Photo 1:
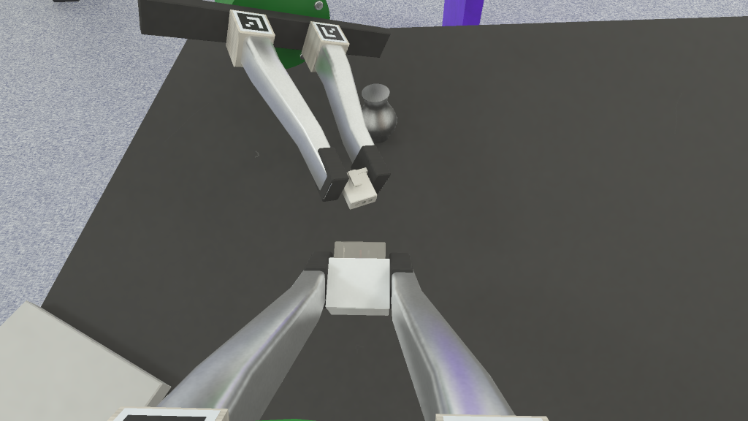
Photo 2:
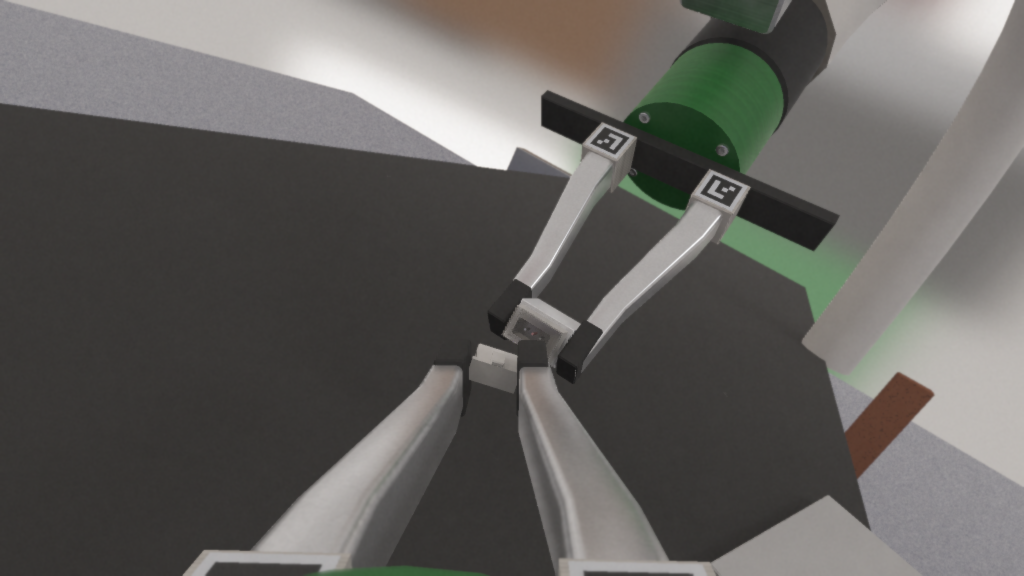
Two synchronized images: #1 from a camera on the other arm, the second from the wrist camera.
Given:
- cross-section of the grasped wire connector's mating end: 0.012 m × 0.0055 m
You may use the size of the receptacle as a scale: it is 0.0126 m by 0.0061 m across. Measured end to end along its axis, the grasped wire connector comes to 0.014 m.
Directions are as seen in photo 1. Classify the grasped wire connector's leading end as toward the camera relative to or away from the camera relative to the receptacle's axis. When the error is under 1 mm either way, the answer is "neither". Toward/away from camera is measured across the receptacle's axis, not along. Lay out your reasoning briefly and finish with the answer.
Photo 1: leading end at (363, 202), receptacle at (360, 246)
Photo 2: leading end at (495, 357), receptacle at (530, 334)
Let g be the gap along the axis, d the offset away from photo 1's camera, and s the offset to the right in photo 1
s ≈ 0.5 mm
In photo 1 it looks 18.1 mm out along the axis: 0.95 g - 0.31 d = 18.1
In photo 2 it looks 4.8 mm across the axis (down is positive): 0.79 d - 0.62 s = 4.8
Solving: g = 21.2 mm, d = 6.5 mm
Answer: away
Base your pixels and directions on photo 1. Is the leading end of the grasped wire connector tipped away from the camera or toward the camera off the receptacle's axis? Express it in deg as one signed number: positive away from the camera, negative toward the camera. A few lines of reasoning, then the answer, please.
Leading end at (363, 202)
10 mm back along its center line: (354, 183)
If it were straight, that would be at (364, 181)
The difference has a component of 0.6 px away from the camera
At about 1.11 px/mm, that's 0.6 / 1.11 = 0.5 mm
Its tail end leans asin(0.5 / 10) = 3° that way, so its leading end points toward the camera
Answer: -3
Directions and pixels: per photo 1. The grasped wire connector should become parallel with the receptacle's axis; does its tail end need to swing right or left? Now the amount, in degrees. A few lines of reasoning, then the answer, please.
Leading end at (363, 202)
10 mm back along its center line: (354, 183)
If it were straight, that would be at (364, 181)
The difference has a component of 9.8 px left
At about 2.36 px/mm, that's 9.8 / 2.36 = 4.2 mm
Its tail end leans asin(4.2 / 10) = 25° that way, so its leading end points right
Answer: 25° right
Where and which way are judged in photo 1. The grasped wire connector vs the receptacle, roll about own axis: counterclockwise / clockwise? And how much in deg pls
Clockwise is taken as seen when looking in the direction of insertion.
8° counterclockwise
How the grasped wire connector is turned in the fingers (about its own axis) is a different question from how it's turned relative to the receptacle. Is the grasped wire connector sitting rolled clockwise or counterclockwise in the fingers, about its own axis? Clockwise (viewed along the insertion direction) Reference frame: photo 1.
clockwise
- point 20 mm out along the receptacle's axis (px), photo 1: (362, 198)
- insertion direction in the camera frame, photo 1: [-0.02, 0.91, -0.40]
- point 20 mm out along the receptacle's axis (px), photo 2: (507, 338)
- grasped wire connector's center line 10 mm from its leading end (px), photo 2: (493, 370)
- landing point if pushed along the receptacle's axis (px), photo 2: (521, 350)
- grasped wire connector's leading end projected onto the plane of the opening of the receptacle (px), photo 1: (361, 251)
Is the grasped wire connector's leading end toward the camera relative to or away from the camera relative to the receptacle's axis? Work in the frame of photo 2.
away
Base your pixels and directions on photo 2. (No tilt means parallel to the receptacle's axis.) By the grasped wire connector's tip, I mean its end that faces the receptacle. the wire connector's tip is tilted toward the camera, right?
no
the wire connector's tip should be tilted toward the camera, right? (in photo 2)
yes
